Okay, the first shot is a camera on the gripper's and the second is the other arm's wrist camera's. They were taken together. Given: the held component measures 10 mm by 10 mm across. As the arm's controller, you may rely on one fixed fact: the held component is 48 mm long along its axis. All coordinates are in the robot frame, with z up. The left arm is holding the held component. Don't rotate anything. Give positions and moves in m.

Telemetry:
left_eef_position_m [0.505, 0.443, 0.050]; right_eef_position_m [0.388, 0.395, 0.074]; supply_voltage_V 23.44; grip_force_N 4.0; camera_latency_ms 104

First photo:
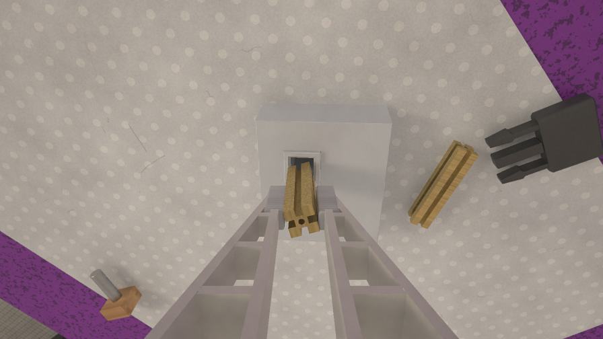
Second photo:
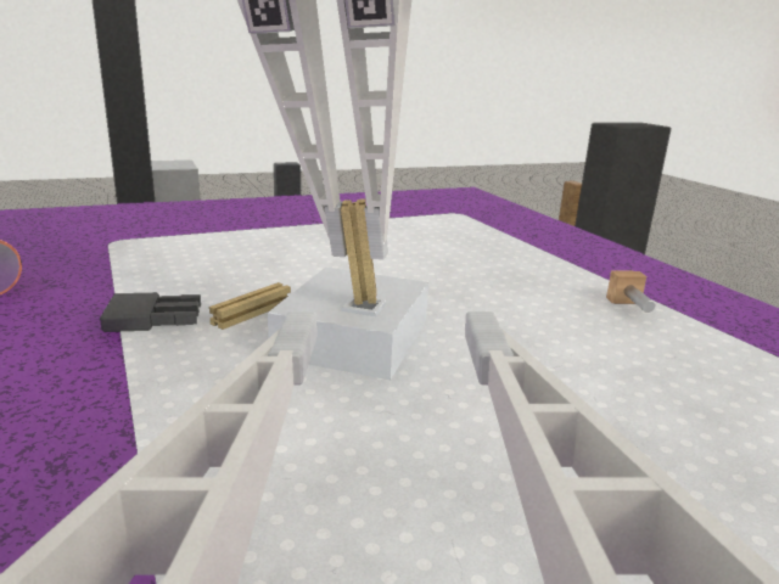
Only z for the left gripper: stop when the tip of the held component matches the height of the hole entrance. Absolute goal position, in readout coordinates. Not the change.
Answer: [0.505, 0.443, 0.048]
